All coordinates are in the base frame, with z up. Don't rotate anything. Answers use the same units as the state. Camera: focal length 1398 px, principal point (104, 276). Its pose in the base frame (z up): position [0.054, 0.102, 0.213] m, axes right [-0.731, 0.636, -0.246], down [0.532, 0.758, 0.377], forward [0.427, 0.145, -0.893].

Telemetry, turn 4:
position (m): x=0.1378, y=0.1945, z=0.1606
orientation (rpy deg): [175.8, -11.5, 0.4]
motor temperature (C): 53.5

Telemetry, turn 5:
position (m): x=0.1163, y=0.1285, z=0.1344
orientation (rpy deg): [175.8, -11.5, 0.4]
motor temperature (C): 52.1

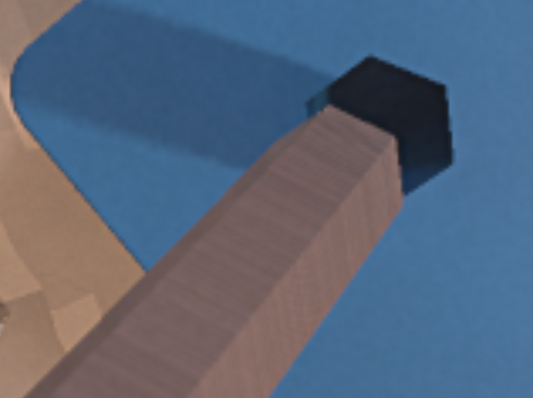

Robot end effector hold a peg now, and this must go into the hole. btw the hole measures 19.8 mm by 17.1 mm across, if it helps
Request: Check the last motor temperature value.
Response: 52.1 C
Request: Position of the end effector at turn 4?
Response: x=0.1378, y=0.1945, z=0.1606
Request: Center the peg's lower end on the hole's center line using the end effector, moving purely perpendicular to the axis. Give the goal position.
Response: x=0.1118, y=0.1291, z=0.1344
